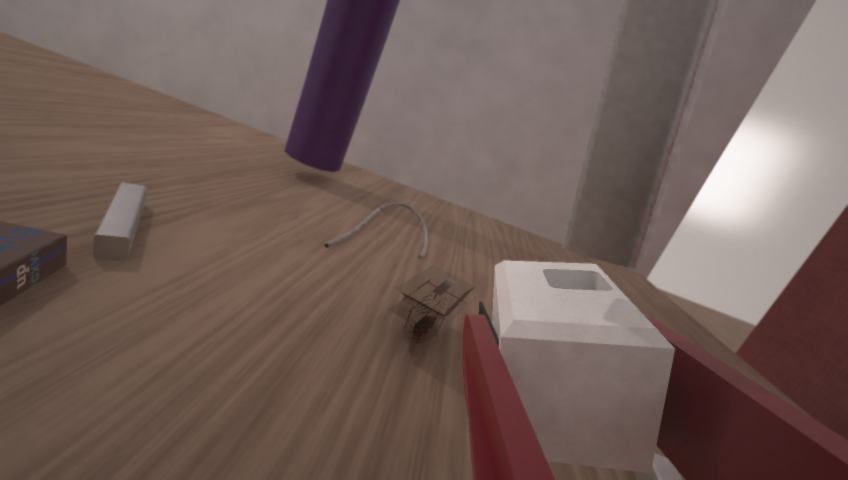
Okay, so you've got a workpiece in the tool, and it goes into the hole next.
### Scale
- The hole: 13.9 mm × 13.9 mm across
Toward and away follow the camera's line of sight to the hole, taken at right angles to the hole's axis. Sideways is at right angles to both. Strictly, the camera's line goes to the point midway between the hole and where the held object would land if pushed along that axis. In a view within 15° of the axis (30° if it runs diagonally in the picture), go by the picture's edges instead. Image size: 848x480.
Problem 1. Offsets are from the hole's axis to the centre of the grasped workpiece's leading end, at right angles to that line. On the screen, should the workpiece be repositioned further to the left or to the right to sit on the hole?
It should be repositioned further to the left.
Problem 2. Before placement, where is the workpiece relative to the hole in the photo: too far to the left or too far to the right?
It's too far to the right.
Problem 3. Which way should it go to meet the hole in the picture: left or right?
Left
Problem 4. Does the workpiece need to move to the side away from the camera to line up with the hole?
Yes
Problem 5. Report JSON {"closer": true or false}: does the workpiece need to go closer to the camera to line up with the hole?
{"closer": false}
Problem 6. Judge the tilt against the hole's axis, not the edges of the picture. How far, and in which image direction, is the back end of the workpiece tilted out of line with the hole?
8° to the right
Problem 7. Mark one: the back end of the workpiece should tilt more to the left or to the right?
left
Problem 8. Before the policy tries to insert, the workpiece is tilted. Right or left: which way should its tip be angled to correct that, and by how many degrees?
Right, 8 degrees
